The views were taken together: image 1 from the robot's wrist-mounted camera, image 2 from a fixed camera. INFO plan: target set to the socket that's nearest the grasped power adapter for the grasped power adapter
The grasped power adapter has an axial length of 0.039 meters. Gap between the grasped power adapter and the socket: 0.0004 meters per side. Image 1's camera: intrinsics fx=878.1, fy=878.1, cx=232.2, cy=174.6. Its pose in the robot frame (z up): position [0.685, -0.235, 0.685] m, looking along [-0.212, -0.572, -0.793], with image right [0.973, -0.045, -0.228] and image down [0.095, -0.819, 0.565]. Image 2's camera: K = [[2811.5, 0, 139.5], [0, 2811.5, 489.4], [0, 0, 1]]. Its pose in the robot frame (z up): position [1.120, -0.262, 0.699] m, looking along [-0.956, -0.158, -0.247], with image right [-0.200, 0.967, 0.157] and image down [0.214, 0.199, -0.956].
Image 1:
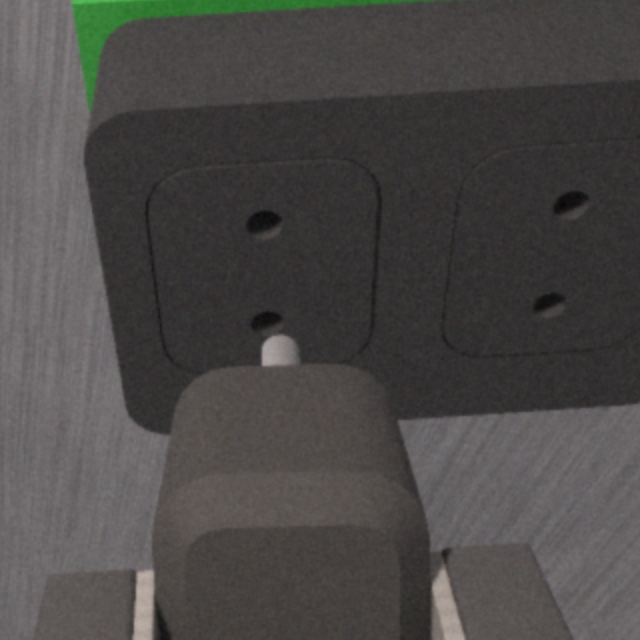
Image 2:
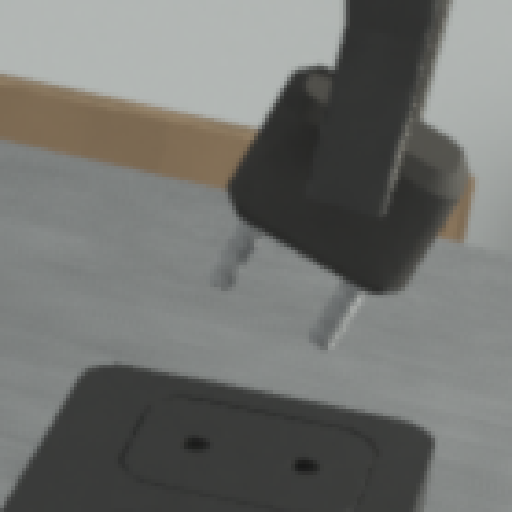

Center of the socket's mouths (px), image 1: [266, 276]
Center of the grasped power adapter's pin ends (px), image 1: [282, 423]
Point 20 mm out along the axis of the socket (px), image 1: [278, 381]
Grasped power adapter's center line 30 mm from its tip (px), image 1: [291, 600]
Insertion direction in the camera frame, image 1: [-0.05, -0.57, 0.82]
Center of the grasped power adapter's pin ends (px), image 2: [268, 313]
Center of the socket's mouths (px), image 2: [249, 455]
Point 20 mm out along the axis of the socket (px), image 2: [263, 349]
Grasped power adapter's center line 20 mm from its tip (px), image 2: [327, 214]
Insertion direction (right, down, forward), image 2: [-0.10, 0.86, 0.50]
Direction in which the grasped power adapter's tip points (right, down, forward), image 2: [-0.45, 0.76, 0.47]
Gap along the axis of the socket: 26.6 mm
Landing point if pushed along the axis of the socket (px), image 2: [249, 455]
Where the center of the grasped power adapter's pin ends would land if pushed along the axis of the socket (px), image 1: [266, 276]
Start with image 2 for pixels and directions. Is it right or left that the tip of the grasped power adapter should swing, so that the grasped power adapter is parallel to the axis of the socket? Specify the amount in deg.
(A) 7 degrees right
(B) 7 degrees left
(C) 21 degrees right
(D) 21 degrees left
C
